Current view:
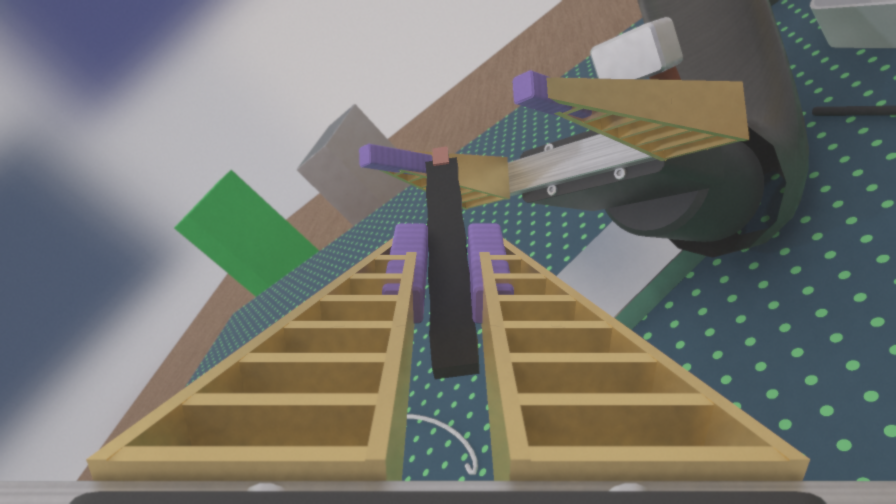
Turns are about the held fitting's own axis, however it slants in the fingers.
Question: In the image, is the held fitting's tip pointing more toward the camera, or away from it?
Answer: Away
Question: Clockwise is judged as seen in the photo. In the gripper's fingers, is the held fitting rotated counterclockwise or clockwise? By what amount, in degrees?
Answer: Counterclockwise, 8.3 degrees
